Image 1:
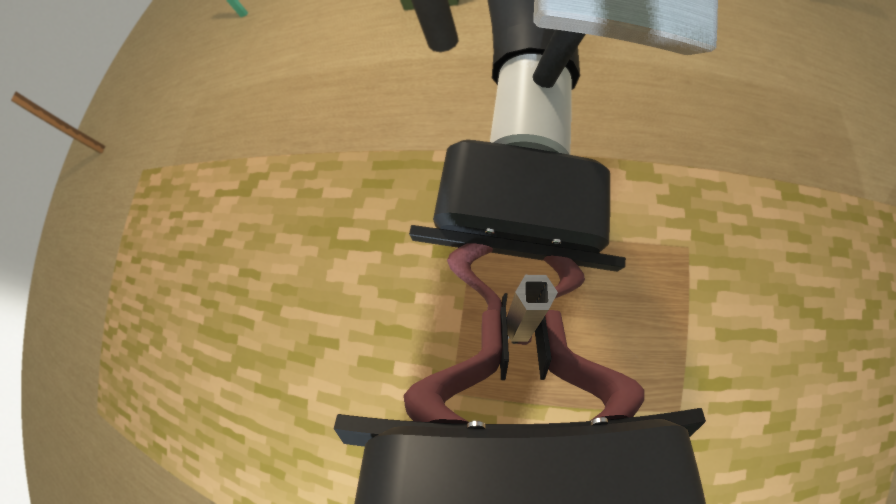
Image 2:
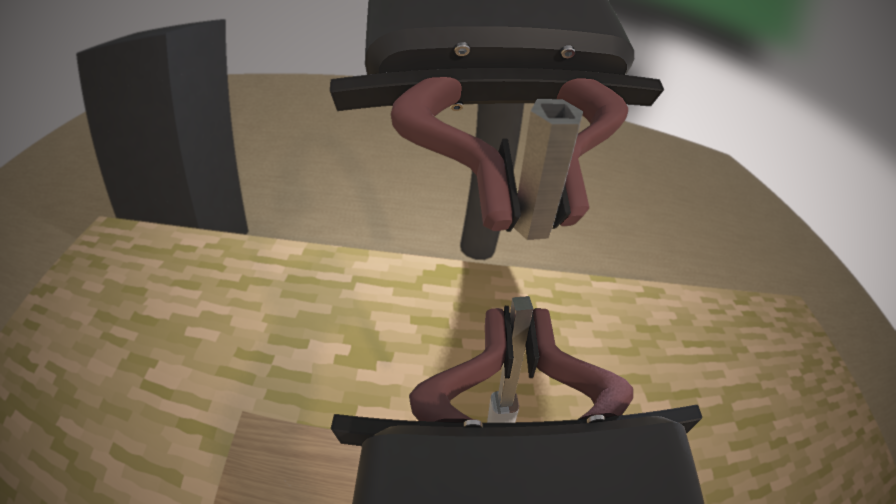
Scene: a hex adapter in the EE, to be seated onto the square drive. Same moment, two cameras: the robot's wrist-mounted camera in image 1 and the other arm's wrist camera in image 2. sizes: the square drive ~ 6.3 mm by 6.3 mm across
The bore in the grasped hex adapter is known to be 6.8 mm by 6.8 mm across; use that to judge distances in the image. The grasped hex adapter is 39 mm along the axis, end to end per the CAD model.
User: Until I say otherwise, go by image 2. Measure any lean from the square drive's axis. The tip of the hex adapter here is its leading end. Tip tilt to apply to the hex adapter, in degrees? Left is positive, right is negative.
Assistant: -4.3°
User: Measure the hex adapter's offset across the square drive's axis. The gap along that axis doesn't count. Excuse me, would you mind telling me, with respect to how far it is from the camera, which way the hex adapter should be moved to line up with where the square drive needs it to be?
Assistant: Nearer the camera
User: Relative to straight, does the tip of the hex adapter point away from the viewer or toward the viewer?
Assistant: away
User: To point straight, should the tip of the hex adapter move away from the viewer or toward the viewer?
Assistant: toward
